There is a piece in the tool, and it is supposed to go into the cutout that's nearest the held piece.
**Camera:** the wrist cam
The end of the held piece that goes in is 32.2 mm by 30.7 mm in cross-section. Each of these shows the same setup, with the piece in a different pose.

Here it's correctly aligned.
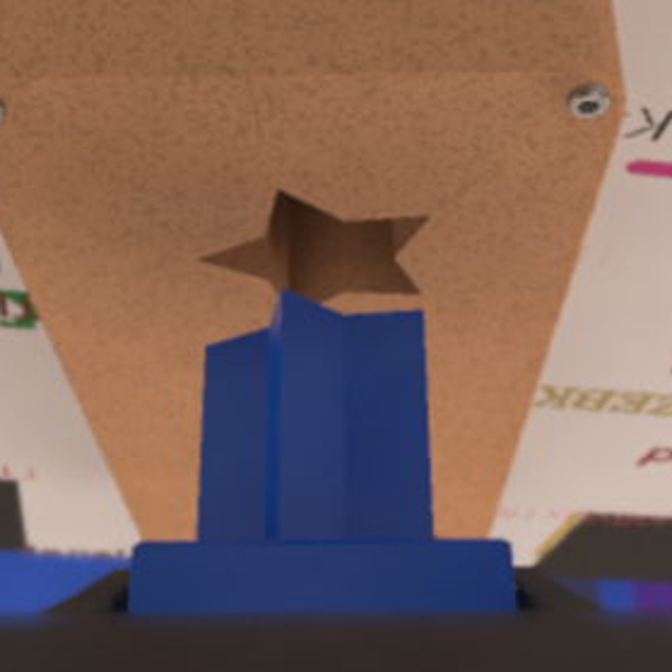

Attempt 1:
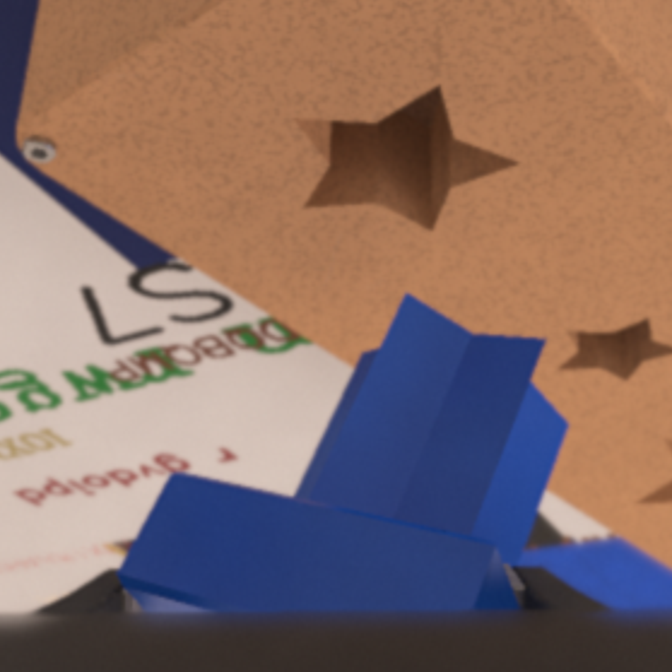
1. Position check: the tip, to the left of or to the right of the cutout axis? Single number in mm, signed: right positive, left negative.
10
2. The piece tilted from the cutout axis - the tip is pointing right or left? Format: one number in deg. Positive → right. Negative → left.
21
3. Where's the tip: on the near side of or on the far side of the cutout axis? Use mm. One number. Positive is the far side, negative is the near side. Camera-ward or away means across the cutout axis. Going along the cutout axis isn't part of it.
4
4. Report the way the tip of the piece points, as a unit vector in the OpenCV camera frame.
[0.39, -0.79, 0.48]
